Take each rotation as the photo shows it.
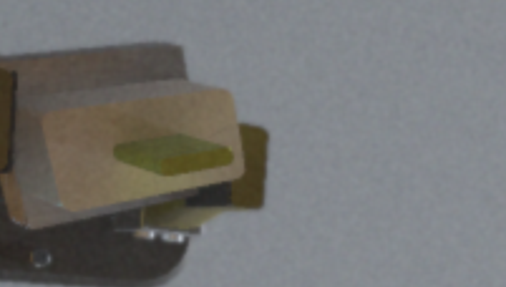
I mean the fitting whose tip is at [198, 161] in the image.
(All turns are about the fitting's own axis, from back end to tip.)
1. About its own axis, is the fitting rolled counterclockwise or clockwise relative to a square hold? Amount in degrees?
Counterclockwise, 20.3°
